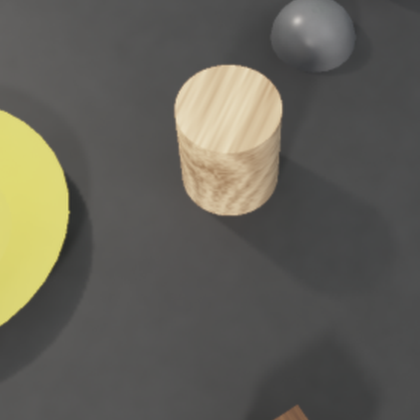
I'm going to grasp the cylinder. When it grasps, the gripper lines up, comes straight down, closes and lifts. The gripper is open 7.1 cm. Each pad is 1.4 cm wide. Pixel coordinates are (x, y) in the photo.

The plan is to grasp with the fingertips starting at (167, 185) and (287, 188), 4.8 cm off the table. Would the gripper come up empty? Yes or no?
Yes
